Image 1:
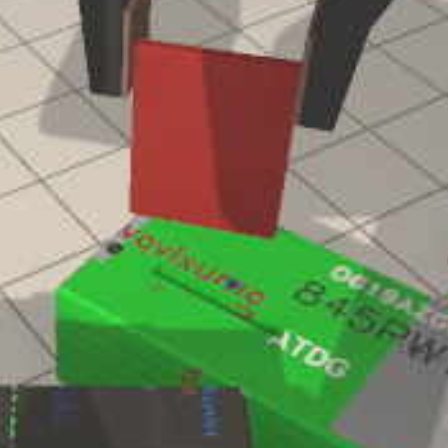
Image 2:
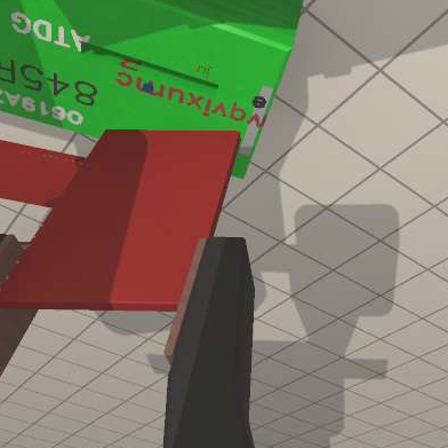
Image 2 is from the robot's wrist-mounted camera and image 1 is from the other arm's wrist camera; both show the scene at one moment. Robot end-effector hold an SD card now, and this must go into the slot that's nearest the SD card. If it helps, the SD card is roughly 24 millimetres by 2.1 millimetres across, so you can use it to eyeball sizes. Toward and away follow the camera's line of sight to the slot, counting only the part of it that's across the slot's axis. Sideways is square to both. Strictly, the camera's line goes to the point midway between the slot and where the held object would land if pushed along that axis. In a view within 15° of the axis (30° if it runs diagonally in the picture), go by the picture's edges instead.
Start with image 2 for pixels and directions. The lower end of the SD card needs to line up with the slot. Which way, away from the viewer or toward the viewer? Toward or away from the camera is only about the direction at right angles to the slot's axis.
toward

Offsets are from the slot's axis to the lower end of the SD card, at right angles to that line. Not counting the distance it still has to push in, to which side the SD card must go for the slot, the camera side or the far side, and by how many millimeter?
To the camera side, 4 mm.

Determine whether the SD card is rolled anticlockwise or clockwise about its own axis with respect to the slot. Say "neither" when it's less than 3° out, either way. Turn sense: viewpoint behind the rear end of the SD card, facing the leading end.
anticlockwise

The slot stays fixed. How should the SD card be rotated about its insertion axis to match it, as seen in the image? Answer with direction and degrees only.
clockwise 21 degrees

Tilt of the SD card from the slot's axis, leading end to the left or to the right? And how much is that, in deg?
1° left
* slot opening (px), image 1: [218, 299]
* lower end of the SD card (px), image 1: [201, 222]
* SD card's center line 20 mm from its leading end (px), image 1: [211, 122]
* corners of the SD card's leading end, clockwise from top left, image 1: [132, 206], [276, 232], [273, 240], [128, 213]
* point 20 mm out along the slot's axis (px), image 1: [231, 206]
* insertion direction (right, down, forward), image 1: [0.02, 0.67, 0.74]
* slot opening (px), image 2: [151, 69]
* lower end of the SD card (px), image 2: [174, 133]
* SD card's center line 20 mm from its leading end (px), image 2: [130, 225]
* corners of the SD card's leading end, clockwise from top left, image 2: [106, 128], [239, 130], [241, 139], [109, 137]
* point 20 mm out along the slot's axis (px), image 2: [101, 142]
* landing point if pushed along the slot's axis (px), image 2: [188, 106]
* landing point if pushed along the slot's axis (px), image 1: [197, 259]
